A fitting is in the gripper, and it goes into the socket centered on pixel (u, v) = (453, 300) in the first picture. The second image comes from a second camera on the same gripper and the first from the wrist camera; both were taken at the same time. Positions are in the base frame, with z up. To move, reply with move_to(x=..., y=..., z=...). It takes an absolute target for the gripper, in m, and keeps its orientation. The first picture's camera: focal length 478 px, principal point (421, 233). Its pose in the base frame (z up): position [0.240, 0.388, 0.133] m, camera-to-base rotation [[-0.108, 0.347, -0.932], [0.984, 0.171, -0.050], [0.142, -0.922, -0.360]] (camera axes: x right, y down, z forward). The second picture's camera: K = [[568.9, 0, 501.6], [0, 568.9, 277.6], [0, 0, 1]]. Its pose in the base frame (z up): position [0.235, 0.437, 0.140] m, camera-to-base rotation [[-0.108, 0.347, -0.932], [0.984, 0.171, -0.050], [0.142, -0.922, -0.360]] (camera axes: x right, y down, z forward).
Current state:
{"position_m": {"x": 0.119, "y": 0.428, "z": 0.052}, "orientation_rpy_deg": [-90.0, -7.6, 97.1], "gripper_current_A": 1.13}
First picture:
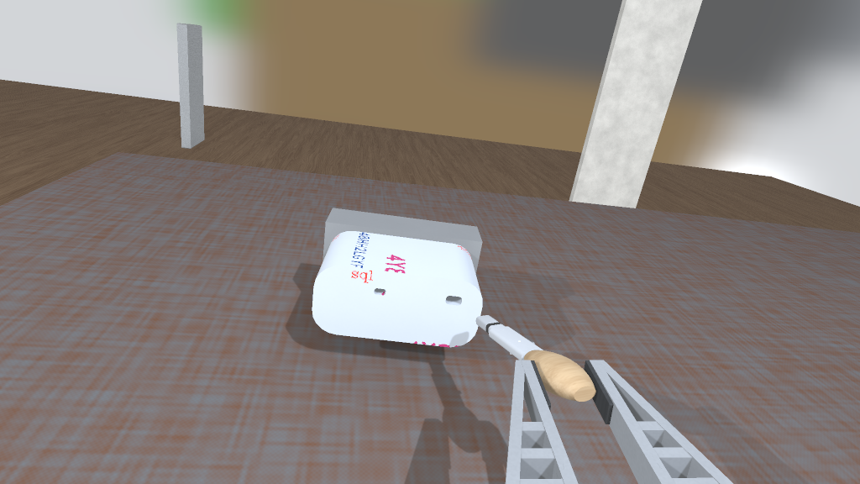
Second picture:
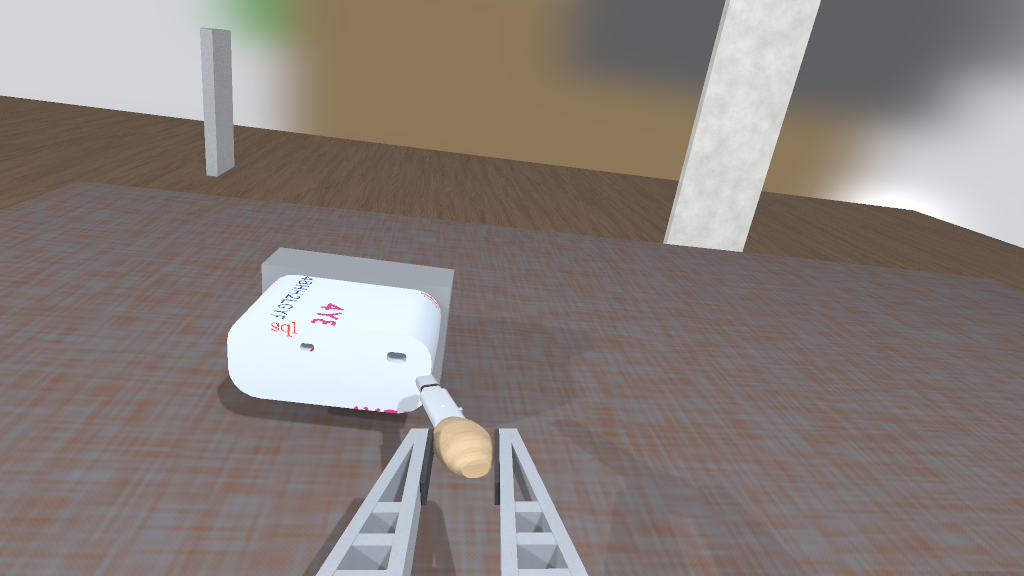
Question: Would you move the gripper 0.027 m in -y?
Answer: move_to(x=0.119, y=0.401, z=0.052)
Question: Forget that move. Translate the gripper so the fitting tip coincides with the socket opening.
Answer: move_to(x=0.110, y=0.416, z=0.054)
